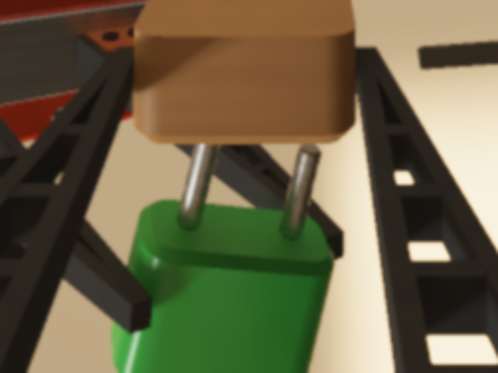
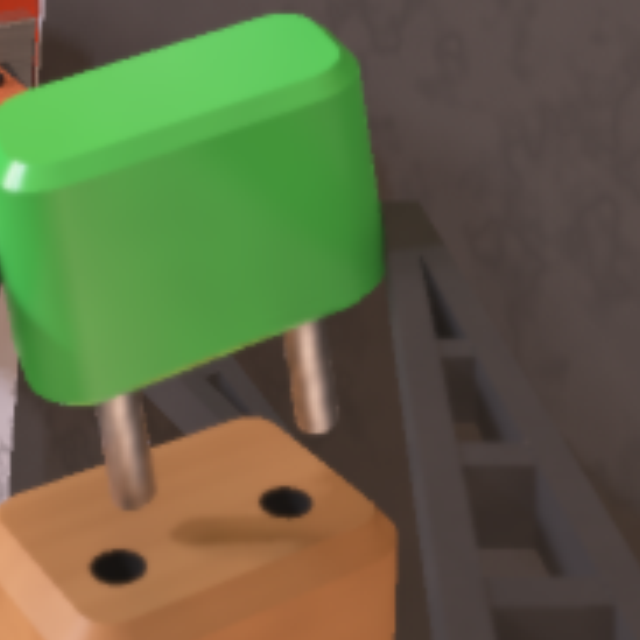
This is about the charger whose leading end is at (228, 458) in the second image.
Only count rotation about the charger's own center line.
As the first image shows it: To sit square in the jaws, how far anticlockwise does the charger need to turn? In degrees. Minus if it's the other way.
+21
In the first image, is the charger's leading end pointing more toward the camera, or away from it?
toward
